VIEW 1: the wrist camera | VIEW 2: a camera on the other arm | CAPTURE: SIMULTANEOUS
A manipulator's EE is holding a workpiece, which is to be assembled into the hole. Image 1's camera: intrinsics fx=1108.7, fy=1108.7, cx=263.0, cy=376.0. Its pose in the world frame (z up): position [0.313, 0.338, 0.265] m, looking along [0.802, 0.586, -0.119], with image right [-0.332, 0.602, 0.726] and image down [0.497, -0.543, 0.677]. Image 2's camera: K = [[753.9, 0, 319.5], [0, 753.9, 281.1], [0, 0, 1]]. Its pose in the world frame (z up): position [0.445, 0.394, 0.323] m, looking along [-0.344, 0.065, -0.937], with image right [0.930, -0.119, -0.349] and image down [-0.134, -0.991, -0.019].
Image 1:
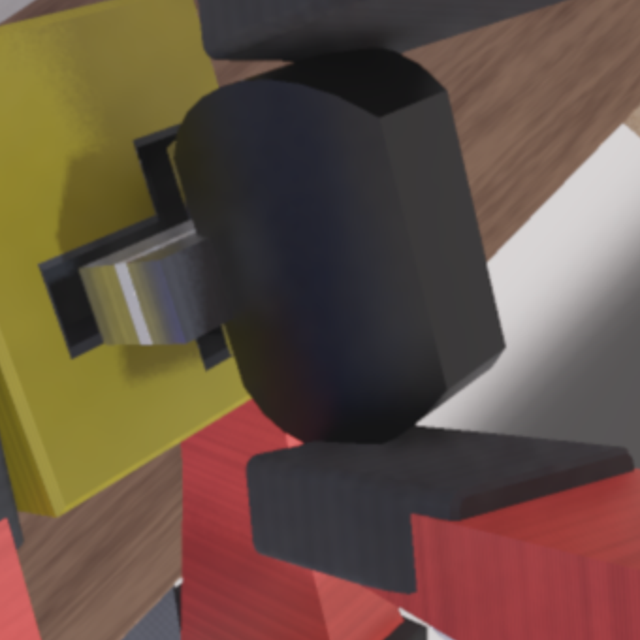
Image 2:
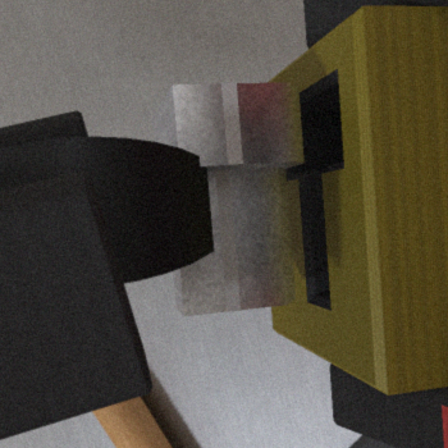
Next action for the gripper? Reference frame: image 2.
It's lined up and straight, so guide it straight in.
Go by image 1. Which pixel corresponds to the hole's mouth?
[151, 268]
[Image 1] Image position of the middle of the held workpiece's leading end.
[174, 266]
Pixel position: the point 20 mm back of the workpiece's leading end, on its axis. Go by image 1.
[306, 253]
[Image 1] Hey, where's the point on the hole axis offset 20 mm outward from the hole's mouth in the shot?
[276, 256]
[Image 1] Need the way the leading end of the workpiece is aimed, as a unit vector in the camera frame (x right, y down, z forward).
[-0.70, -0.01, 0.71]
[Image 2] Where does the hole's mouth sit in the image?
[311, 199]
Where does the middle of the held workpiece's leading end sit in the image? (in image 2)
[280, 201]
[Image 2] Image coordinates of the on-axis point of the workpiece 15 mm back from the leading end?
[162, 210]
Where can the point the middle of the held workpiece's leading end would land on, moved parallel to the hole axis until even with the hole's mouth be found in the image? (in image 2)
[311, 199]
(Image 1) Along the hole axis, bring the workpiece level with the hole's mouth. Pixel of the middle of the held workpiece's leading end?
[151, 268]
